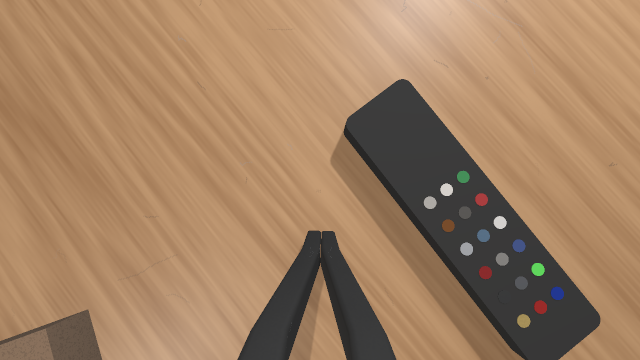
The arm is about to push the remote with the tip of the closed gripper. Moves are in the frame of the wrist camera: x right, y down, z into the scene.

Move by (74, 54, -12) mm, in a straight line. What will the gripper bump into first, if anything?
Nothing
